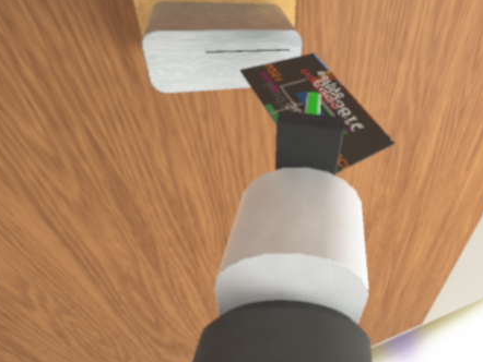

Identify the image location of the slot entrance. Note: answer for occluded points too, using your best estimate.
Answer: (249, 50)
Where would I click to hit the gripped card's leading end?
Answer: (279, 60)
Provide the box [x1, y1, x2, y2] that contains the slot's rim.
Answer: [206, 49, 288, 53]
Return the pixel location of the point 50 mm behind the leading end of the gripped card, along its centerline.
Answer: (321, 114)
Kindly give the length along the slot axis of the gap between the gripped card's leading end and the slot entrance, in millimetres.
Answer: 15 mm
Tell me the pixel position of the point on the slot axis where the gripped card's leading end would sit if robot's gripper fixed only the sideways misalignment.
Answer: (253, 61)
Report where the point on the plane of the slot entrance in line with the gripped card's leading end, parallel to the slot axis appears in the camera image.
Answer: (274, 50)
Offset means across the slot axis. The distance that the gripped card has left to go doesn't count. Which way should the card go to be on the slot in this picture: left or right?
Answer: left
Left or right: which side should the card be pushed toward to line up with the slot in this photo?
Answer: left
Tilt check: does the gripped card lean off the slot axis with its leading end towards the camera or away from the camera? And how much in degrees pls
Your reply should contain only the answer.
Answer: towards, 19 degrees
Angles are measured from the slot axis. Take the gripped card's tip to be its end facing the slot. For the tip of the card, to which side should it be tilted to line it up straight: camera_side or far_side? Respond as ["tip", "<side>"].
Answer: ["tip", "far_side"]
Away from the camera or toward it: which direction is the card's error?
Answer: Away from the camera.
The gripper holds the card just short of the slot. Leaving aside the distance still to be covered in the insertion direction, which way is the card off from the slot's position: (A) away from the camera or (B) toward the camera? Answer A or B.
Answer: A
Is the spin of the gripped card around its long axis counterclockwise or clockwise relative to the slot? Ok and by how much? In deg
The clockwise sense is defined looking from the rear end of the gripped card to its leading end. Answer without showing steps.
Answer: 0 degrees
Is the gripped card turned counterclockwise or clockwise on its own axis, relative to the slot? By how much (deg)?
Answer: 0 degrees
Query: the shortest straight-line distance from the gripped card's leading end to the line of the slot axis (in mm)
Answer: 17 mm
